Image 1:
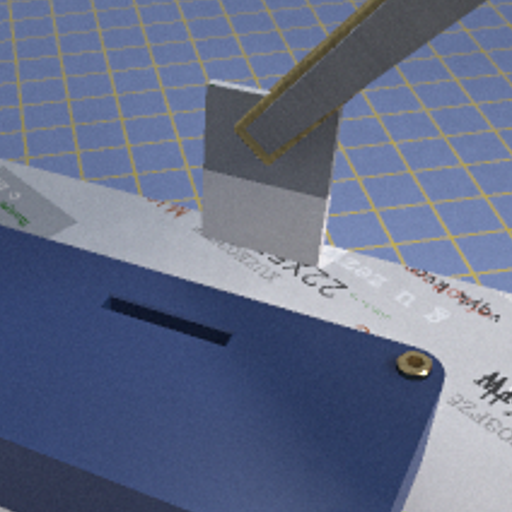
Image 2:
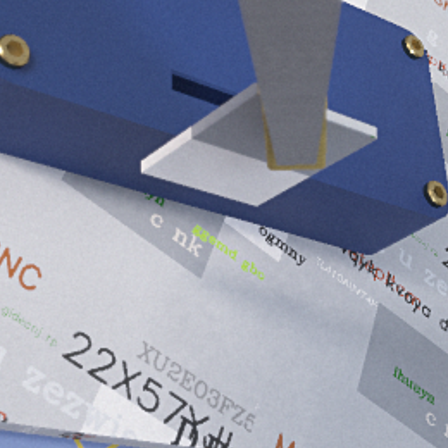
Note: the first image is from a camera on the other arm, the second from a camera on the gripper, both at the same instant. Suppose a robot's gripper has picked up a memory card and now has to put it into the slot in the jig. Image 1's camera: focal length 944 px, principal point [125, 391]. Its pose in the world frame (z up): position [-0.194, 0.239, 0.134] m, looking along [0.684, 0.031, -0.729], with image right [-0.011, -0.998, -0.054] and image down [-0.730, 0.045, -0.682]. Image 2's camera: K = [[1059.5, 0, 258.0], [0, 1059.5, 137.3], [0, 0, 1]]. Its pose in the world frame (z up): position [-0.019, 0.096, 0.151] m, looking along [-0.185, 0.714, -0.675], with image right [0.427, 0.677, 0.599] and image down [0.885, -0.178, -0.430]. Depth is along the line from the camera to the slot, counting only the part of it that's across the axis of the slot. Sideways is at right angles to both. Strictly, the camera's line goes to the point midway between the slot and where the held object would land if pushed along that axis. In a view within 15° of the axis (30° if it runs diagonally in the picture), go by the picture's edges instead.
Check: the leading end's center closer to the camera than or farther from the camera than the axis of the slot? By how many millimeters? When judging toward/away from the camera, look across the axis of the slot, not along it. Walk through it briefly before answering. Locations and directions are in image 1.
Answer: Image 1: leading end at [259, 249], slot at [164, 318]
Image 2: leading end at [200, 184], slot at [229, 100]
Let g be the gap along the axis, d the offset away from image 1's camera, and s the offset to the right in image 1
s ≈ 17.6 mm
In image 1 it looks 12.6 mm out along the axis: 0.74 g + 0.67 d - 0.05 s = 12.6
In image 2 it looks -13.1 mm out along the axis: 0.74 g - 0.26 d - 0.62 s = -13.1
Solving: g = 3.0 mm, d = 16.8 mm
So: 16.8 mm farther
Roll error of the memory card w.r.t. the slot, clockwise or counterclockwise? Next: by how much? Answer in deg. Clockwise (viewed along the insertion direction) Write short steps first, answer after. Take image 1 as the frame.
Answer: Across its leading end, its midline runs from [203, 233] to [319, 265]
Matched to the slot, that would run from [203, 233] to [319, 265]
So it's rolled about 0°
So: 0°
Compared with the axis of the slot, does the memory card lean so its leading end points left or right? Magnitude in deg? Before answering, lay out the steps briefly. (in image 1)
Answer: Leading end at [259, 249]
10 mm back along its center line: [263, 205]
If it were straight, that would be at [262, 206]
The difference has a component of 1.3 px right
At about 5.44 px/mm, that's 1.3 / 5.44 = 0.2 mm
Its back end leans asin(0.2 / 10) = 1° that way, so its leading end points left
So: 1° left
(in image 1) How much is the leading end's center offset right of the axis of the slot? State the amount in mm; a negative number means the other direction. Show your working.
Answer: Leading end at [259, 249], slot at [164, 318]
Gap along the axis ≈ 3.1 mm
Pushed straight in, it lands at [259, 261]
Its miss has a component of 93.1 px right
Scale that way ≈ 5.28 px/mm
Offset = 93.1 / 5.28 = 17.6 mm
So: 17.6
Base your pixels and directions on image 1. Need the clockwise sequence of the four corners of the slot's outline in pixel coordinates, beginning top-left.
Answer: [109, 293], [231, 331], [224, 344], [100, 305]
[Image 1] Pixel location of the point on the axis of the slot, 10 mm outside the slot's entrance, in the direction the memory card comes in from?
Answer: [163, 276]
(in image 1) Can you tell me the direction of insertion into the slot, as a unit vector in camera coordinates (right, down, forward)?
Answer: [0.05, 0.68, 0.73]
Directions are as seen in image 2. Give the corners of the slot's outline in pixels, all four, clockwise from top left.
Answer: [173, 72], [281, 111], [283, 126], [173, 88]
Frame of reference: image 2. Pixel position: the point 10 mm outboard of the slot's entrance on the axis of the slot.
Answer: [261, 75]
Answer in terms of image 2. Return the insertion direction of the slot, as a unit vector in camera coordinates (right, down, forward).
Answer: [-0.60, 0.43, 0.68]
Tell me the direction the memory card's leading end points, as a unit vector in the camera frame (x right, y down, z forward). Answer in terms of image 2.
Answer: [-0.60, 0.38, 0.70]
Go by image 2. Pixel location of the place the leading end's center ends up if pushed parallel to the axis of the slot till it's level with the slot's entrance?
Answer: [190, 192]
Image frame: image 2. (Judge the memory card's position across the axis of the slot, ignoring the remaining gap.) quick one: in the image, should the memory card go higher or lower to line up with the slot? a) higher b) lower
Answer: a
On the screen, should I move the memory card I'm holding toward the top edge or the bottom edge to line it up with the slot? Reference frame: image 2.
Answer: top
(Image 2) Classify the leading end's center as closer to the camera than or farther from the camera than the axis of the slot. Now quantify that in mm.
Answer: 22.4 mm closer
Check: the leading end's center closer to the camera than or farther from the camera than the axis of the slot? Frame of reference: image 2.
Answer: closer
